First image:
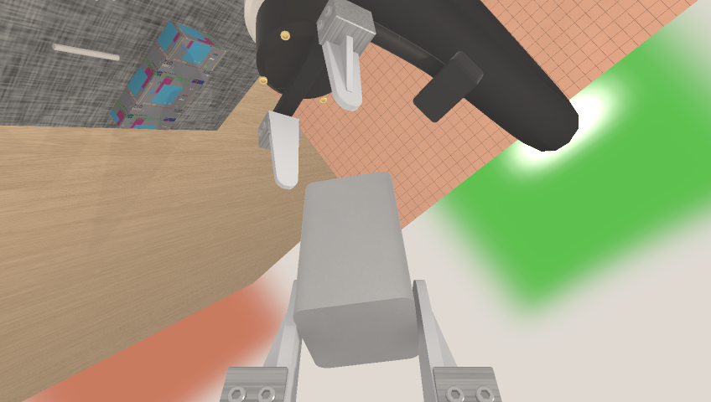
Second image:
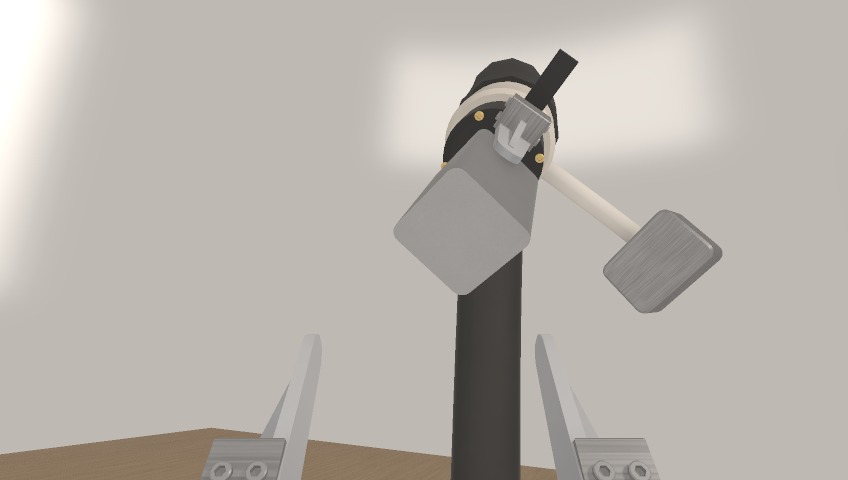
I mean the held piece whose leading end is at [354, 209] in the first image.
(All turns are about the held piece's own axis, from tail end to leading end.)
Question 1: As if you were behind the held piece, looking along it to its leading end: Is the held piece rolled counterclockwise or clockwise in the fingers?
Counterclockwise

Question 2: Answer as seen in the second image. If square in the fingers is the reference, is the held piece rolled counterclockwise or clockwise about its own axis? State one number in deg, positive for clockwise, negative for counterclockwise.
9

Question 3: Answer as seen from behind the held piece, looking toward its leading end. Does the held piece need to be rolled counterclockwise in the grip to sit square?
No
